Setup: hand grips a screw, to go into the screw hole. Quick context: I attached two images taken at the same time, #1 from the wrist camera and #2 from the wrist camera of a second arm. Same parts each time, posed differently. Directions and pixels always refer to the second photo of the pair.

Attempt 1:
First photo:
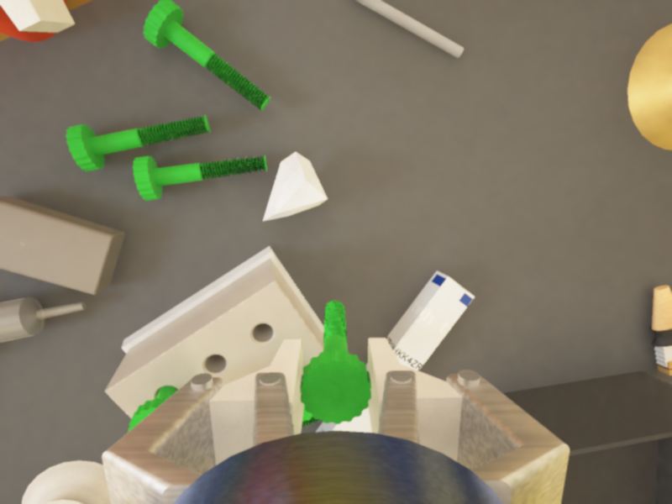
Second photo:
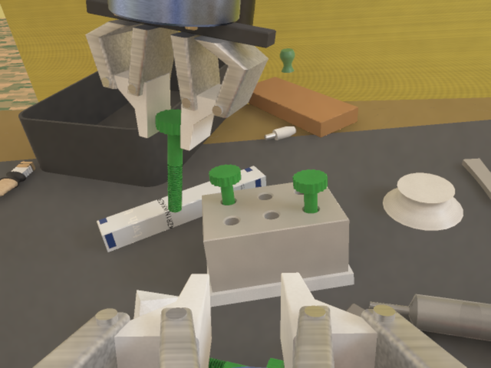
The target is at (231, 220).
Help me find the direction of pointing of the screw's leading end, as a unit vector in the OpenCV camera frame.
[-0.09, 0.85, 0.52]

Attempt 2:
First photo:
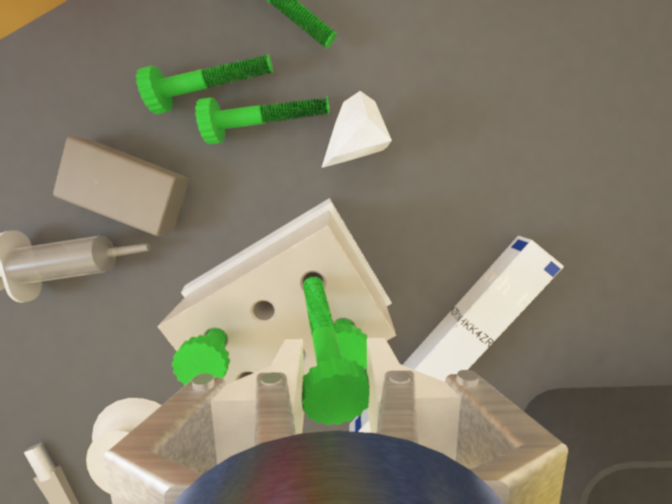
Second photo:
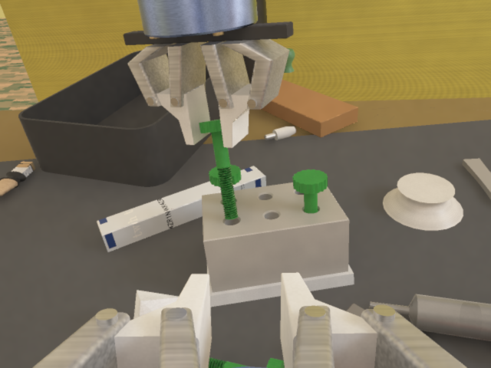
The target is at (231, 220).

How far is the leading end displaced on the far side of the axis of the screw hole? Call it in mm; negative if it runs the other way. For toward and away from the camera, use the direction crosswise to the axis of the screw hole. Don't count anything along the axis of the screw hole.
0.3

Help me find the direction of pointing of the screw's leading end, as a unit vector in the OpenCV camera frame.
[0.14, 0.97, 0.19]

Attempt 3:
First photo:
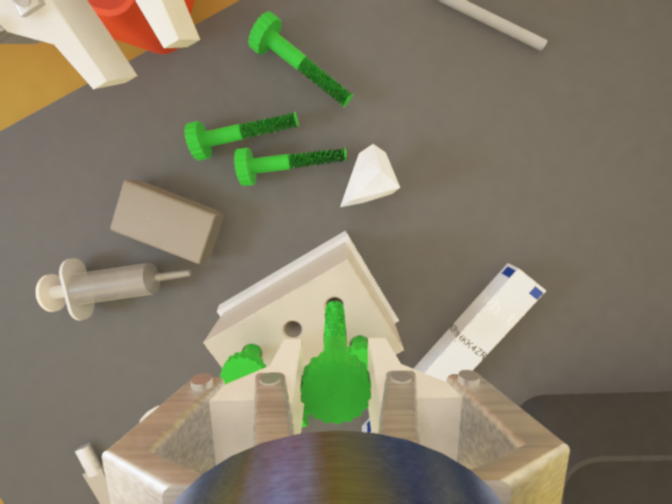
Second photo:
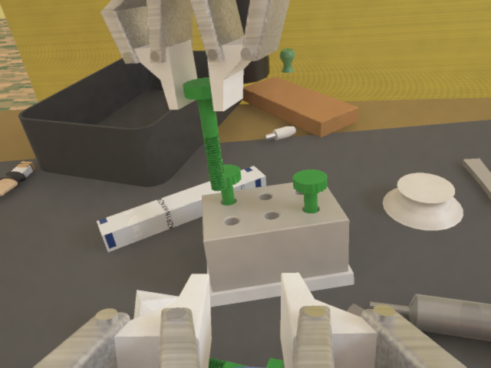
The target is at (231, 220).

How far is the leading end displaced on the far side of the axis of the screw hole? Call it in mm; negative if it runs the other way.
-8.1

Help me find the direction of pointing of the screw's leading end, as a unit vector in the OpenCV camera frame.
[0.10, 0.89, 0.45]

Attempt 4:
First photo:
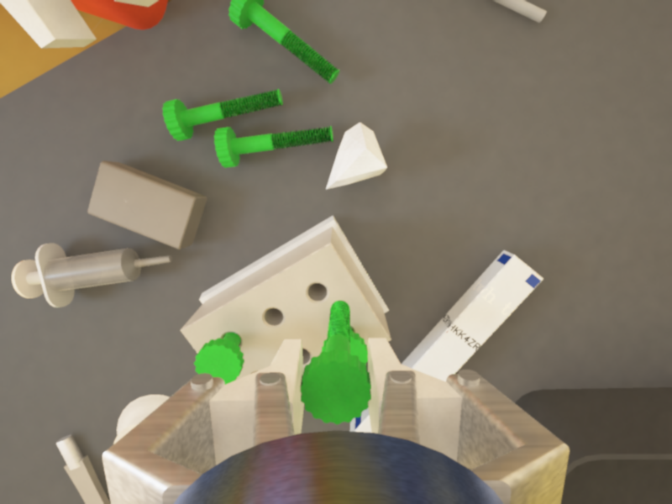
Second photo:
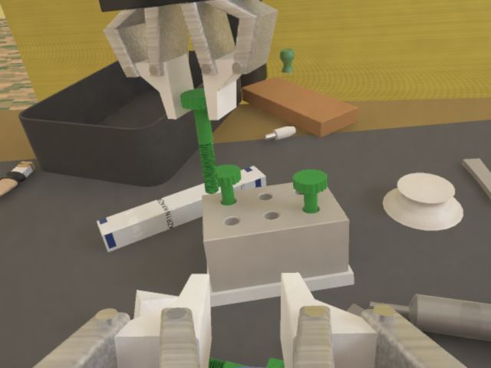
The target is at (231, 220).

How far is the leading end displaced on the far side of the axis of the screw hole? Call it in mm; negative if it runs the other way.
5.2

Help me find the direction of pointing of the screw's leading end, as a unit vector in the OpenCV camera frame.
[0.08, 0.88, 0.46]
